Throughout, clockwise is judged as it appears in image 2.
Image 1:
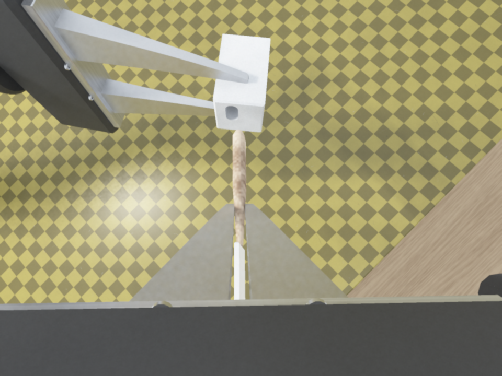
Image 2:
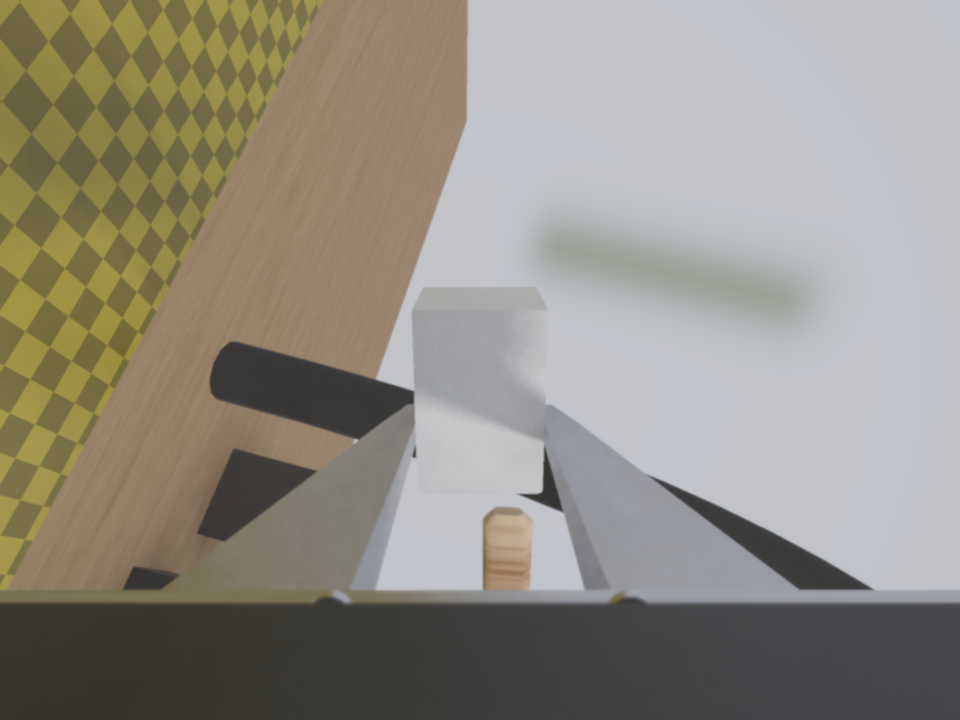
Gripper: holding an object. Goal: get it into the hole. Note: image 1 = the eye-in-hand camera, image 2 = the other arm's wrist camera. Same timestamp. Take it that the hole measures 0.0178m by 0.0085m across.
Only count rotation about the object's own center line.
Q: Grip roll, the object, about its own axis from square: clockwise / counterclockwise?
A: Clockwise
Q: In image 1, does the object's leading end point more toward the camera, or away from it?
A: Away
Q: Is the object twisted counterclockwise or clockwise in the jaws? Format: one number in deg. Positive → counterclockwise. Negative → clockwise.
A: -6
